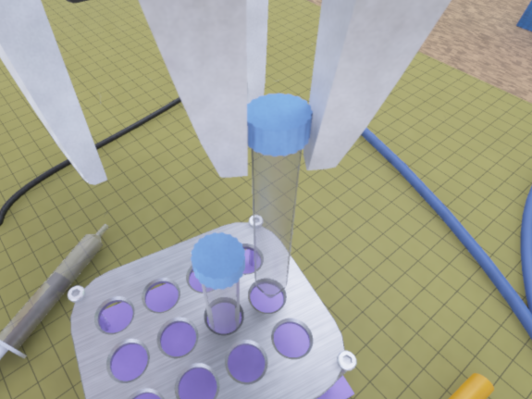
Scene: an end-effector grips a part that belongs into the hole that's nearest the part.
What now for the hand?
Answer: Tilt the part's top 4° right and 4° towards the camera, pivoting on its lower end. Move the part 1 mm left. Then guide it straight in.
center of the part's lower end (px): (270, 294)
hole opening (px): (267, 295)
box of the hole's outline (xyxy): [250, 280, 283, 311]
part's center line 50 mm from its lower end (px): (273, 209)
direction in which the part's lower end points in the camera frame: [0.06, 0.65, 0.76]
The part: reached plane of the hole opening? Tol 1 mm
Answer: yes
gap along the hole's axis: 0 mm
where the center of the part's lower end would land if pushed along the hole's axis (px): (270, 295)
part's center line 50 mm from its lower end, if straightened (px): (282, 219)
